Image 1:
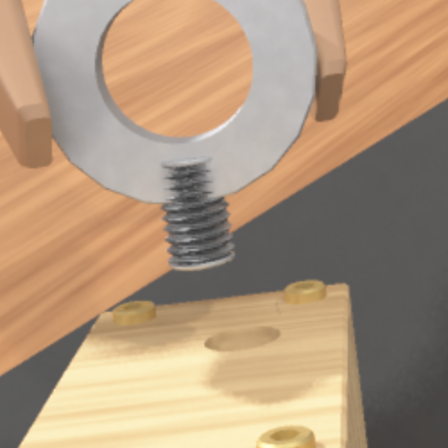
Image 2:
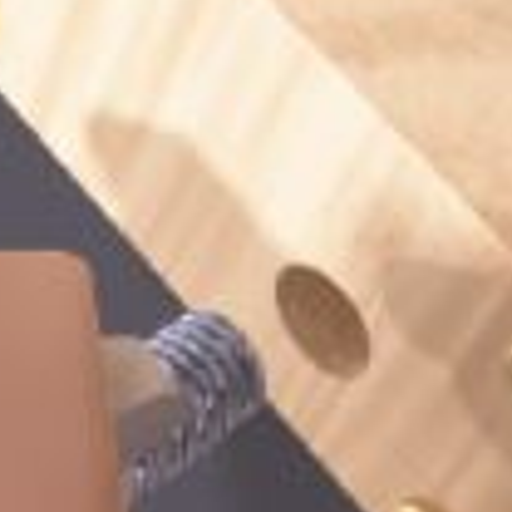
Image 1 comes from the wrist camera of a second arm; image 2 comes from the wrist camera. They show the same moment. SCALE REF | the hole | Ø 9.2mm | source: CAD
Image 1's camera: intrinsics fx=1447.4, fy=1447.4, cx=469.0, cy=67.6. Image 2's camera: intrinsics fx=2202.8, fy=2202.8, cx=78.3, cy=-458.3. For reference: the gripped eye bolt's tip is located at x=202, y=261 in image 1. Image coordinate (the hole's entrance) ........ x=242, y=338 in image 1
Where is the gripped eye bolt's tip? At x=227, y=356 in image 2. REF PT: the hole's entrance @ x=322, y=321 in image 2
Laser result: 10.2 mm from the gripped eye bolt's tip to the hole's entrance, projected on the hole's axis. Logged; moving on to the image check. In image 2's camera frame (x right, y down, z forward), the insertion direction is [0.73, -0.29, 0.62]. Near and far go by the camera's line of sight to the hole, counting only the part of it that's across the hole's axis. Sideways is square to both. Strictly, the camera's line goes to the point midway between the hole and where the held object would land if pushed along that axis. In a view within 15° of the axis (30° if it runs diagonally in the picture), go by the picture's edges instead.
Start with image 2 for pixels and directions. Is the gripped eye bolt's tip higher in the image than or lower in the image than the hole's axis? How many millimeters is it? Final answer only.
higher, 2.0 mm
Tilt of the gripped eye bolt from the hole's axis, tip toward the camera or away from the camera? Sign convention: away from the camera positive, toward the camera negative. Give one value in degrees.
0
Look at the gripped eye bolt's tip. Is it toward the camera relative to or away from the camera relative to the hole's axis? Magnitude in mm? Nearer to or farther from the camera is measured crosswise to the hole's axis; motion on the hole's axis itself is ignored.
toward, 3.0 mm
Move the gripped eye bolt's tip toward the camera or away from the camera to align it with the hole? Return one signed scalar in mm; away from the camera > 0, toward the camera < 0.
3.0
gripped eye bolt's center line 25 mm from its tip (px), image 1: x=175, y=51
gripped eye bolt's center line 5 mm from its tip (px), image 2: x=176, y=394
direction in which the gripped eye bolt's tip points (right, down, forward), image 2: [0.73, -0.29, 0.62]
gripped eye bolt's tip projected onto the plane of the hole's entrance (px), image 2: x=324, y=283
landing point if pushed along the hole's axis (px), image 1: x=212, y=345
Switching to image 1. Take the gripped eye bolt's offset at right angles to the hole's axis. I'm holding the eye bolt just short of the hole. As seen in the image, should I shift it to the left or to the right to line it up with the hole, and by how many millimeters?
To the right, 3.5 mm
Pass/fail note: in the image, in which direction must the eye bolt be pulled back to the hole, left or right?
Right
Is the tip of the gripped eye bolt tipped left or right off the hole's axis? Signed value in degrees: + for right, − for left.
0
